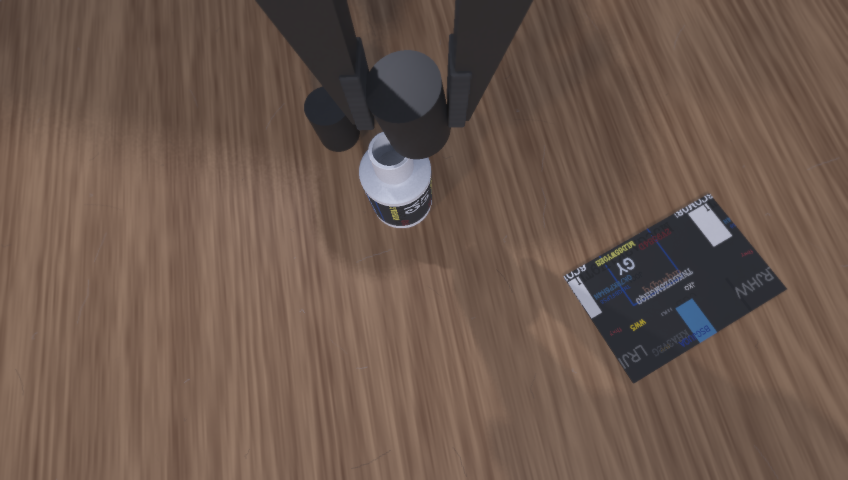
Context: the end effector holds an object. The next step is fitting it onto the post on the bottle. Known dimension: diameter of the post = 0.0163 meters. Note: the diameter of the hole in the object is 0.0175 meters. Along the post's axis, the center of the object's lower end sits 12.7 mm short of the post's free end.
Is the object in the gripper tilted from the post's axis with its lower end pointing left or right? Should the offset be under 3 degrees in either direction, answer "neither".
Right
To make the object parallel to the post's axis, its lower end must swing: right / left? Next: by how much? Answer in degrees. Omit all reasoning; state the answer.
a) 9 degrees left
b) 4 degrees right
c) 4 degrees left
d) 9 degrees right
a
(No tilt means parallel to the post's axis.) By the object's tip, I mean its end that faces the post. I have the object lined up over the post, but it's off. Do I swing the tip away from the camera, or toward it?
Toward the camera.
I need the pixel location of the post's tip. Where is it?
[389, 149]
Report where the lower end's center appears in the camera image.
[419, 129]
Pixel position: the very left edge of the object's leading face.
[388, 136]
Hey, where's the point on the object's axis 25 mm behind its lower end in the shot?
[402, 86]
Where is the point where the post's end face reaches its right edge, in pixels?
[411, 145]
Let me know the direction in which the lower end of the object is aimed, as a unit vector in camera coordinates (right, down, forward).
[0.17, 0.17, 0.97]
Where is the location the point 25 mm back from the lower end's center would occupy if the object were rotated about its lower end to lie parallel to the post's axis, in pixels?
[415, 79]
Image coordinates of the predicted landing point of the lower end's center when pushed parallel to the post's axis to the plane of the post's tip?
[420, 148]
